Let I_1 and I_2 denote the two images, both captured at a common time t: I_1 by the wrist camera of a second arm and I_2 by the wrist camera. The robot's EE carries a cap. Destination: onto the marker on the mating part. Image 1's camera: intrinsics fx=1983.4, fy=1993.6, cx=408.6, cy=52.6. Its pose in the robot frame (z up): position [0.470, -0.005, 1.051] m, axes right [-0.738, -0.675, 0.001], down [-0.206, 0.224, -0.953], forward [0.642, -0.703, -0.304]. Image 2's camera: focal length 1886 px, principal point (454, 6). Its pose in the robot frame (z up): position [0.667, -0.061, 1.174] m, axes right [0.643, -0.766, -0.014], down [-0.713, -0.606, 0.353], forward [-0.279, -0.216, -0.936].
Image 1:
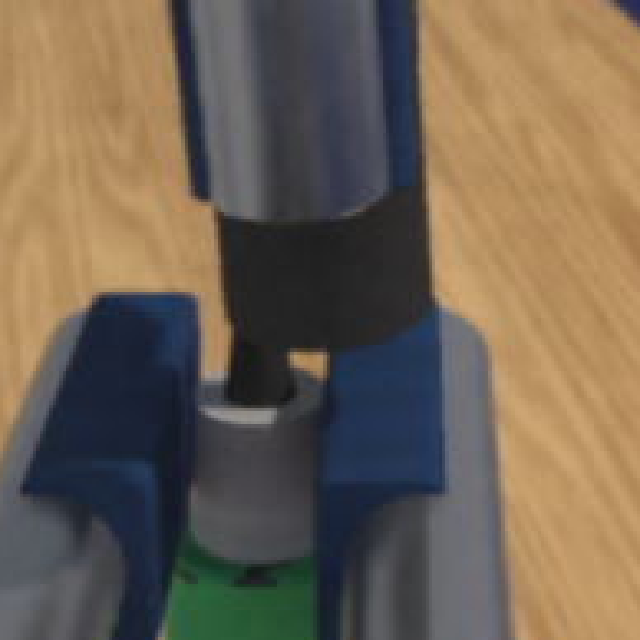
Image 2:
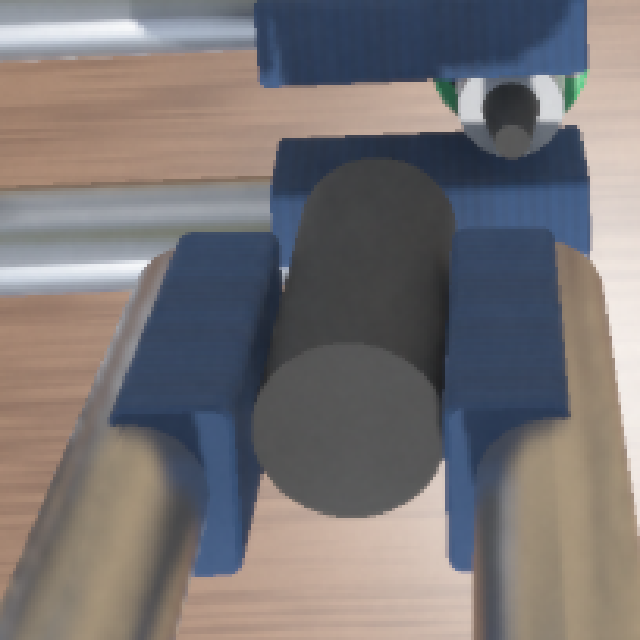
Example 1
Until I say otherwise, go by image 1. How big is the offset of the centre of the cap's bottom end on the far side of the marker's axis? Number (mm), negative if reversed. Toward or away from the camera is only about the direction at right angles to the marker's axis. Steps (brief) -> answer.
Image 1: leading end at (329, 306), marker at (257, 301)
Image 2: leading end at (378, 230), marker at (512, 141)
Let g be the gap along the axis, d the offset away from image 1's camera, and s the offset to the right in image 1
s ≈ 6.5 mm
In image 1 it looks -0.7 mm out along the axis: 0.91 g + 0.42 d - 0.01 s = -0.7
In image 2 it looks -15.9 mm across the axis (right is positive): 1.0 d + 0.06 s = -15.9
Solving: g = 6.8 mm, d = -16.3 mm
Answer: -16.3

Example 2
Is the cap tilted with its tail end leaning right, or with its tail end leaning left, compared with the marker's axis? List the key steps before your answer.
Leading end at (329, 306)
10 mm back along its center line: (320, 199)
If it were straight, that would be at (328, 199)
The difference has a component of 7.5 px left
At about 11.71 px/mm, that's 7.5 / 11.71 = 0.6 mm
Its tail end leans asin(0.6 / 10) = 3° that way, so its leading end points right
Answer: left

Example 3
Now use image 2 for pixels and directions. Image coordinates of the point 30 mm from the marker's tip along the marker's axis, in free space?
(516, 263)

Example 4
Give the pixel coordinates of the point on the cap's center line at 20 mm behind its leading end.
(367, 306)

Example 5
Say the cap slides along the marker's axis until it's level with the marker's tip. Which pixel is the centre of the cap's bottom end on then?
(381, 203)

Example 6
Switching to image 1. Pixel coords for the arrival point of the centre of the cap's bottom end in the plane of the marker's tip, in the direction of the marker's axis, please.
(330, 378)
